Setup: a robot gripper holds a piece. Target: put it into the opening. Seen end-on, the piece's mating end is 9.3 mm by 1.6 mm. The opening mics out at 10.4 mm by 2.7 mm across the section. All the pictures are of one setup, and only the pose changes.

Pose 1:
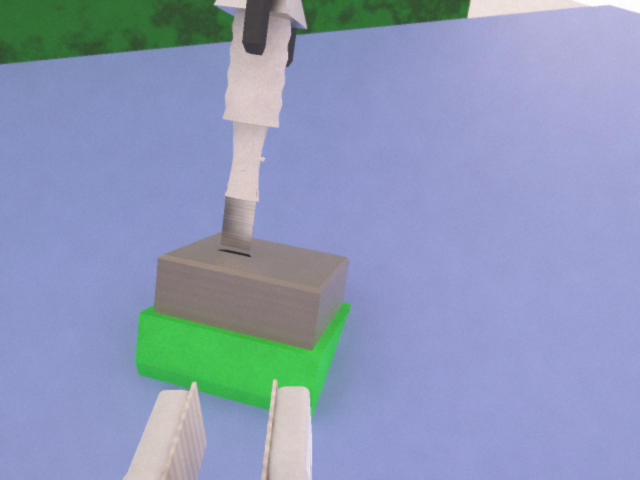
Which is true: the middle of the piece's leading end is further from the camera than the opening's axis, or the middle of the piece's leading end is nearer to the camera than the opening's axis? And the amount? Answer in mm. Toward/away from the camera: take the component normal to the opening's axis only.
0 mm
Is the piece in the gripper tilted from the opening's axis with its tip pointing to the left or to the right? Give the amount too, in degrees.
0.0 degrees
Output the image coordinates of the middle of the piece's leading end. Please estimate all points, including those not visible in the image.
(236, 247)
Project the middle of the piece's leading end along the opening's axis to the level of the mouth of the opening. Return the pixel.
(235, 252)
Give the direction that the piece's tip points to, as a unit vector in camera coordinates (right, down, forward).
[-0.15, 0.96, 0.22]

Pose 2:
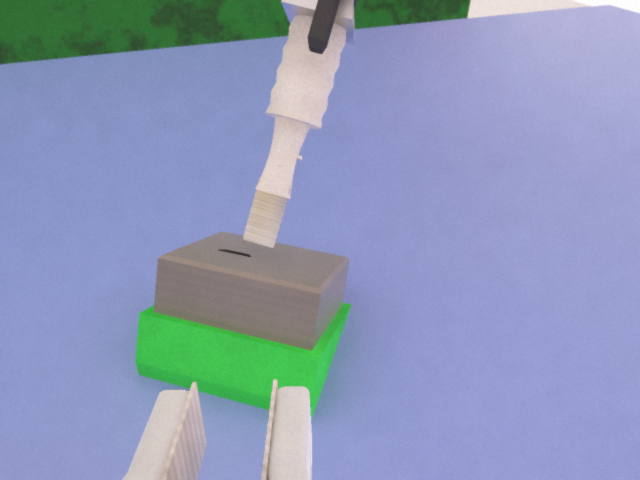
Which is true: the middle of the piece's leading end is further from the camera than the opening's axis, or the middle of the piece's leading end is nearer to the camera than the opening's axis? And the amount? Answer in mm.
Nearer, 5 mm
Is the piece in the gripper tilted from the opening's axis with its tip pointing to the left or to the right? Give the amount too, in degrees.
Left, 8.6 degrees
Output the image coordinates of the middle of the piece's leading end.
(258, 243)
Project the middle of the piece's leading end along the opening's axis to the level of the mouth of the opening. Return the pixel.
(256, 259)
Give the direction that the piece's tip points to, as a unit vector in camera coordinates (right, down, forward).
[-0.28, 0.96, 0.05]
